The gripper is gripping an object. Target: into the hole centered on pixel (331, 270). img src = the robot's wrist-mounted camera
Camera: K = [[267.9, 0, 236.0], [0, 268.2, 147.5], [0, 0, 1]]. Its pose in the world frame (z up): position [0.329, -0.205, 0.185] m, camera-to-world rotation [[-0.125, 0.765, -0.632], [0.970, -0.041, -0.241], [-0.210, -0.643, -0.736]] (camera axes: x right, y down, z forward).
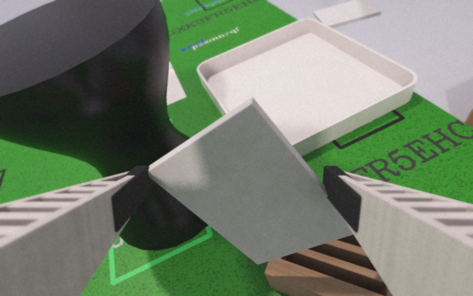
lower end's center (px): (303, 246)
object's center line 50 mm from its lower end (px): (234, 179)
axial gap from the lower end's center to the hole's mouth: 29 mm
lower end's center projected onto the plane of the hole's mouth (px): (304, 266)
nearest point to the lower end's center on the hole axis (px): (334, 250)
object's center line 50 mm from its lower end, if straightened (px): (298, 187)
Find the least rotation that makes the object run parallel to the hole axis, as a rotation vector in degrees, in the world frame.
[-29, 10, 0]
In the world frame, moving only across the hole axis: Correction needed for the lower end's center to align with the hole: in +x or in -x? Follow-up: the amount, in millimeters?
+x, 1 mm
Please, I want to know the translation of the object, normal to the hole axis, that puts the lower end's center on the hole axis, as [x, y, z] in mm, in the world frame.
[1.1, 13.4, 0.0]
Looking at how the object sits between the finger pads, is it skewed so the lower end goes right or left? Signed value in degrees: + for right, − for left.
38.7
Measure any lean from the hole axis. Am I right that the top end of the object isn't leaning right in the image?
Yes
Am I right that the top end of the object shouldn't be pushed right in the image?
No
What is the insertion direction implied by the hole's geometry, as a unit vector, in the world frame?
[0.00, 0.00, -1.00]
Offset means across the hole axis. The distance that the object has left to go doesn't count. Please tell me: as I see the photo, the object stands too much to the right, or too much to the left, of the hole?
Too much to the left
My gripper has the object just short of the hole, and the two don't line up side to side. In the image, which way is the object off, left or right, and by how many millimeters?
Left, 13 mm
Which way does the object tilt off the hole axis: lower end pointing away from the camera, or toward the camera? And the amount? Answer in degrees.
toward, 7.4 degrees
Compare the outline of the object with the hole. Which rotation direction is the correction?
Clockwise
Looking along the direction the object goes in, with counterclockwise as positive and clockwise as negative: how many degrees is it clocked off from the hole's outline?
23.0°
